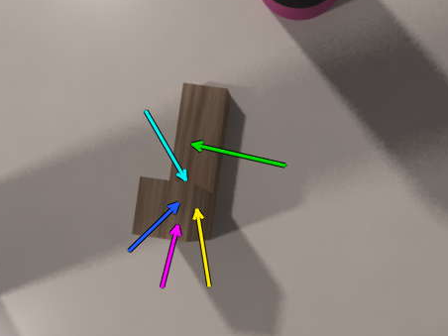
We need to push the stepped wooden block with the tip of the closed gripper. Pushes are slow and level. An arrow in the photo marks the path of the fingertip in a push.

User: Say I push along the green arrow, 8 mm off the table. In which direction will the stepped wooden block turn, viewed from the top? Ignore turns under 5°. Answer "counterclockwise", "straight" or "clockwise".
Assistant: counterclockwise
